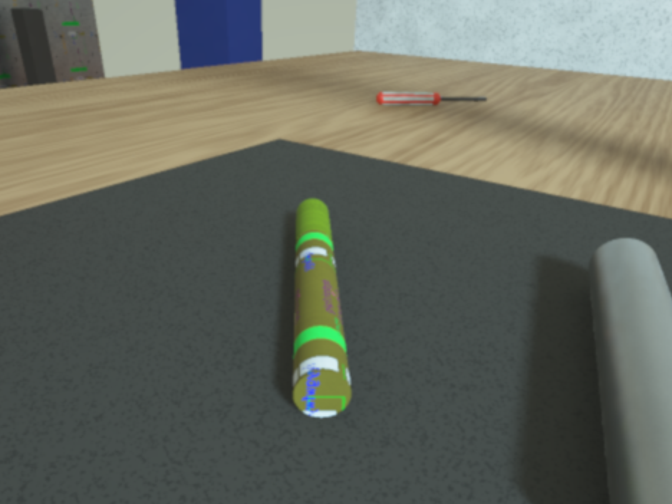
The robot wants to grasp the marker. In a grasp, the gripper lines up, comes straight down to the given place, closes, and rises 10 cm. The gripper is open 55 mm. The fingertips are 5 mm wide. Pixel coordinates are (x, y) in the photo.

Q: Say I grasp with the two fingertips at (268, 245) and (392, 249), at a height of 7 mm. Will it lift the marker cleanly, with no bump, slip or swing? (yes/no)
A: yes
